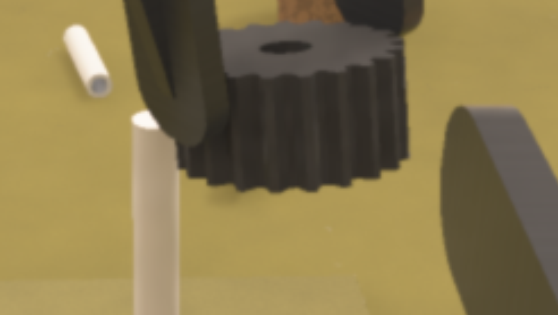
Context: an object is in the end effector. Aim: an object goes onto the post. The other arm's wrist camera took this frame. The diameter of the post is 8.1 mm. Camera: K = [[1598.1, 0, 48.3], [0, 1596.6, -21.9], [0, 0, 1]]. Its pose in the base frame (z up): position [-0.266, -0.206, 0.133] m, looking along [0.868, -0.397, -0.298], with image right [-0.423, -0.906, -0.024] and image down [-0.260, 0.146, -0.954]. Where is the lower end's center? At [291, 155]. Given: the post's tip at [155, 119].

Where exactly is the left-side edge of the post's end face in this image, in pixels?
[132, 118]
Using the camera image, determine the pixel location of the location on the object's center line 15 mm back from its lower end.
[286, 62]
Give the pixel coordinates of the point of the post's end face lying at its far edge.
[156, 110]
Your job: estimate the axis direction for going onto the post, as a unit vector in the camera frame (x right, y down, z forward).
[0.02, 0.95, 0.30]
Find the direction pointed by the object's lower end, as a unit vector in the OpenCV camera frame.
[0.09, 0.98, 0.19]
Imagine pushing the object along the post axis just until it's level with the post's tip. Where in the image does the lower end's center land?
[291, 183]
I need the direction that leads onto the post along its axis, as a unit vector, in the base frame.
[0.00, 0.00, -1.00]
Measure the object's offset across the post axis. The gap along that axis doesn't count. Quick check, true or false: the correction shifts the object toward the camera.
False
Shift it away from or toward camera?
Away
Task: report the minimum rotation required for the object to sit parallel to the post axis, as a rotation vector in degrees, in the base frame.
[1, -7, 0]
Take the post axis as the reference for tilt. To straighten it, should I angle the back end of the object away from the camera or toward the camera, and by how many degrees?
Toward the camera, 6 degrees
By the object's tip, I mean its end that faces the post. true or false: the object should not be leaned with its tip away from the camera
false
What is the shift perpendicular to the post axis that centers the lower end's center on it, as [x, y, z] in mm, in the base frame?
[33.2, 6.0, 0.0]
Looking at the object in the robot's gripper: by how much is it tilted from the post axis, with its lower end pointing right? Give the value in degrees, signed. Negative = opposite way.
4
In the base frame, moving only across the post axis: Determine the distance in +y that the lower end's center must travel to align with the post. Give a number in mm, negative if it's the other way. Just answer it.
6.0
